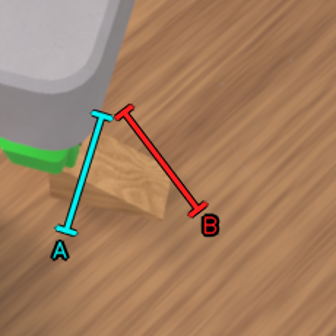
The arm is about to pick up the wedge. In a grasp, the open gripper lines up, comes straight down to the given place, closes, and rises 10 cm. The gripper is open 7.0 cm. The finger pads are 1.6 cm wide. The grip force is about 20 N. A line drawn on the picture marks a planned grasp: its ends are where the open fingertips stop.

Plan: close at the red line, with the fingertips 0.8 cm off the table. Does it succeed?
No.
